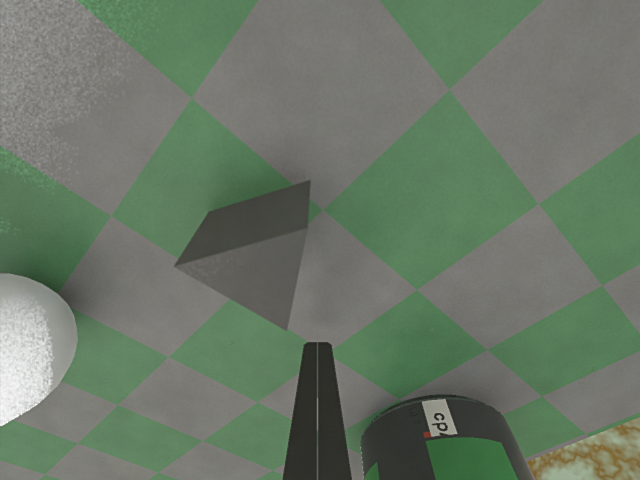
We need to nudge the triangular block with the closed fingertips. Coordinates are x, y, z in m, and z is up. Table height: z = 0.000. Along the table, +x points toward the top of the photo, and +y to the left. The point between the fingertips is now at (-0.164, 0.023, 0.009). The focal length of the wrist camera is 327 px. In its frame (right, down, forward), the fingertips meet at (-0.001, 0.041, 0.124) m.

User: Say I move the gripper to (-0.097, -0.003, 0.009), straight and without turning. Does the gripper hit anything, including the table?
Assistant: No

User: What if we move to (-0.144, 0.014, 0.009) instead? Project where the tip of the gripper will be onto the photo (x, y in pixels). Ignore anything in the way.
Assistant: (344, 308)
